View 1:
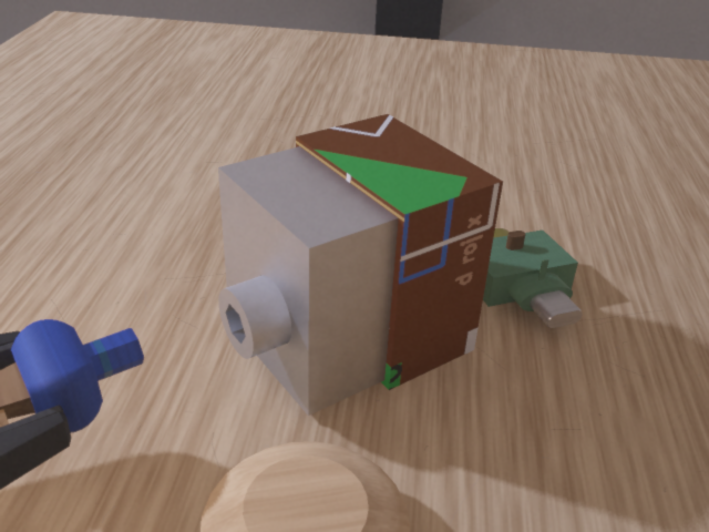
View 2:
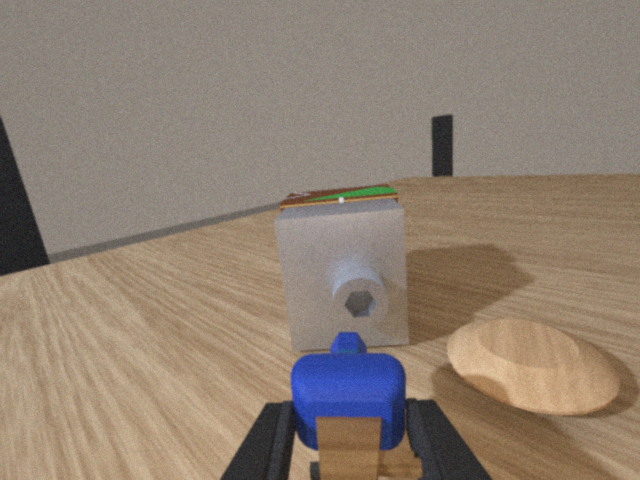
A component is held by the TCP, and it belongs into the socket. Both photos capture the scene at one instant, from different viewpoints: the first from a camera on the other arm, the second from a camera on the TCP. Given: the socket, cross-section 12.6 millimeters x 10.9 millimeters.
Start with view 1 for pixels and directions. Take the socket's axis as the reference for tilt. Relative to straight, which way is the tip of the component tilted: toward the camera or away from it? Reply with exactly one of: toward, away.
toward
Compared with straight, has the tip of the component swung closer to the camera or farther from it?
closer
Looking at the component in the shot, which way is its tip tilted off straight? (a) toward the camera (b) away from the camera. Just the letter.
a
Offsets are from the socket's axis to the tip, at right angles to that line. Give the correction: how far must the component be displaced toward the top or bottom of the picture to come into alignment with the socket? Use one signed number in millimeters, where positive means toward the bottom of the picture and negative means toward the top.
+3.8 mm
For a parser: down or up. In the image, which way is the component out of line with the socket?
up
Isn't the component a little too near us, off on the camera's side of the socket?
No
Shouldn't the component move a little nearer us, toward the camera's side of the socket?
Yes
